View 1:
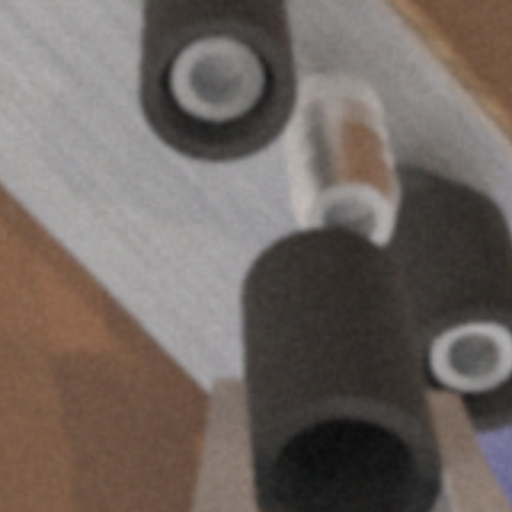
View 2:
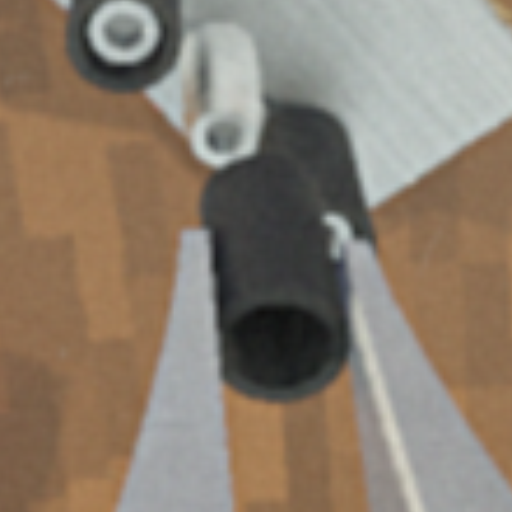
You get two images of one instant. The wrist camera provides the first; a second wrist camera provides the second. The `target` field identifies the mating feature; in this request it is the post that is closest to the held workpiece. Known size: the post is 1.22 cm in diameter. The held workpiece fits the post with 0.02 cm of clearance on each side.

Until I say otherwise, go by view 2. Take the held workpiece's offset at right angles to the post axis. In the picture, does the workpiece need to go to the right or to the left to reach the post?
It needs to go to the left.
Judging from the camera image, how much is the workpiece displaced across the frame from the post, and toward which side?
4.0 mm toward the right
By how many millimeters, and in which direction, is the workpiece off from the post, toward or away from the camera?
1.0 mm away from the camera
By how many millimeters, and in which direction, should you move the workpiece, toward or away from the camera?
1.0 mm toward the camera
